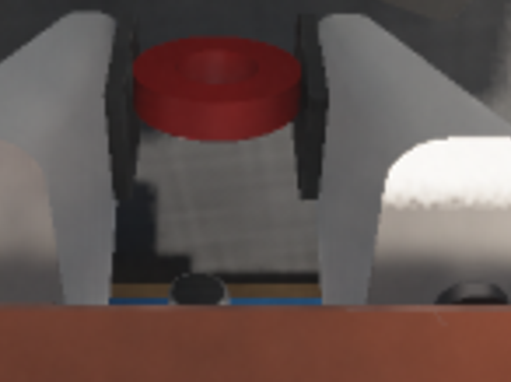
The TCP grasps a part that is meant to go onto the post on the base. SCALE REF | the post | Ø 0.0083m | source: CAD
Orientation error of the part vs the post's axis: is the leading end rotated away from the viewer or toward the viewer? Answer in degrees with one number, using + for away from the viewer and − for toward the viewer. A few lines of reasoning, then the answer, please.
If it were straight, the part would be seen about 53° from end-on
It's seen about 64° from end-on
Its tail end leans 64 - 53 = 11° away from the viewer, so its leading end points toward the viewer
Answer: -11
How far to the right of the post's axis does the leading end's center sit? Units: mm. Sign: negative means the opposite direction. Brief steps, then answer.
Leading end at x=216, y=104, post at x=198, y=292
Gap along the axis ≈ 31.4 mm
Pushed straight on, it lands at x=215, y=291
Its miss has a component of 17.6 px to the right
Scale that way ≈ 7.49 px/mm
Offset = 17.6 / 7.49 = 2.3 mm
Answer: +2.3
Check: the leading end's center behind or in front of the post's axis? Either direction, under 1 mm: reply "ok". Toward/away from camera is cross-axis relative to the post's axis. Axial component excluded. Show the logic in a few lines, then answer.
Leading end at x=216, y=104, post at x=198, y=292
Gap along the axis ≈ 31.4 mm
Pushed straight on, it lands at x=215, y=291
Its miss has a component of 0.3 px away from the viewer
Scale that way ≈ 5.83 px/mm
Offset = 0.3 / 5.83 = 0.1 mm
Answer: ok
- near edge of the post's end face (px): x=197, y=312
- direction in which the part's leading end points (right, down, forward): [-0.02, 0.90, 0.44]
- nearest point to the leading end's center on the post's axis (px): x=195, y=104
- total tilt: 11 degrees
